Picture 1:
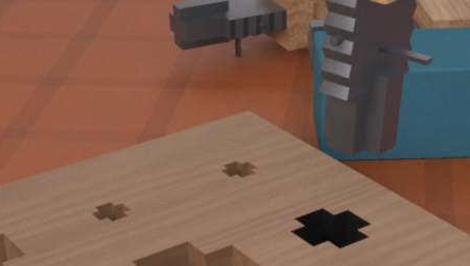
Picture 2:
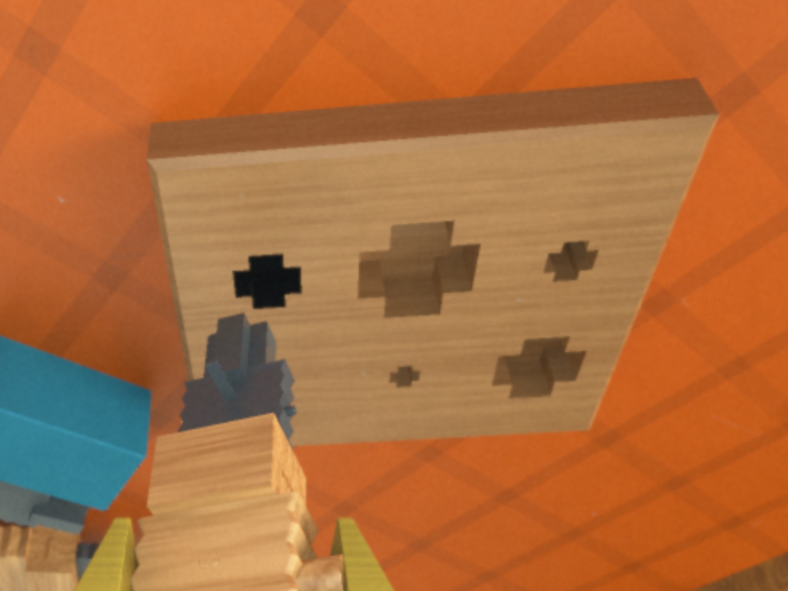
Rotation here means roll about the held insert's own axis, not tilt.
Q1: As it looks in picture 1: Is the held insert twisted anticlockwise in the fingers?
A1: yes
